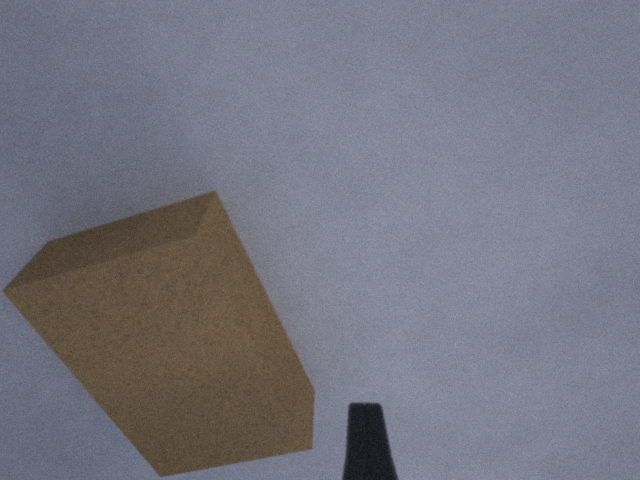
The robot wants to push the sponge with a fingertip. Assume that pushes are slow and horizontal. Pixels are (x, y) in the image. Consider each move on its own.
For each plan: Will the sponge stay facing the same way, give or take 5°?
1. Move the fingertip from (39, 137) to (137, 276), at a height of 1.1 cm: Yes
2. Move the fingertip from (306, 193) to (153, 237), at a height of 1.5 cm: No
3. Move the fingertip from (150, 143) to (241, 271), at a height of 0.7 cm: No
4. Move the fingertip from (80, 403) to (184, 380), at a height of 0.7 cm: No
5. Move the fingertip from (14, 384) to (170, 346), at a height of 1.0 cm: Yes
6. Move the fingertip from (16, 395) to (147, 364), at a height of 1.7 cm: Yes
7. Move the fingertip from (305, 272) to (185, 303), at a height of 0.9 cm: No
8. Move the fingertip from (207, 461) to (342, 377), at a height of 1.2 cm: No
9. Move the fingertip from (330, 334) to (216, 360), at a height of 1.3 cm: No
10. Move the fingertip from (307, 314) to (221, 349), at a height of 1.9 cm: Yes
